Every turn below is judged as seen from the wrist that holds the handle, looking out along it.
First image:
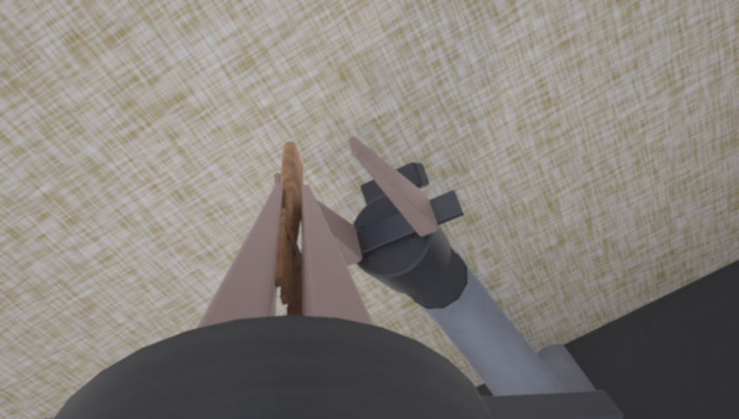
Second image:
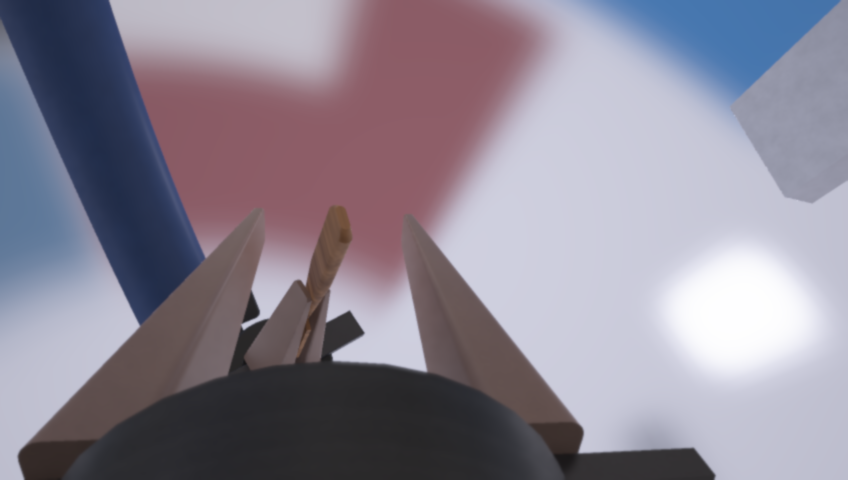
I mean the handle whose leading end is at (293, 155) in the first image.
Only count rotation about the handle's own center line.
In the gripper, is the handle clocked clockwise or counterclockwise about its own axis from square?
counterclockwise
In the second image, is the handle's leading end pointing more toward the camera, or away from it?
toward
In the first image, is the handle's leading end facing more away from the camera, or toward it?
away
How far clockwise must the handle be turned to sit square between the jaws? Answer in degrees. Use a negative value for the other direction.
18.4
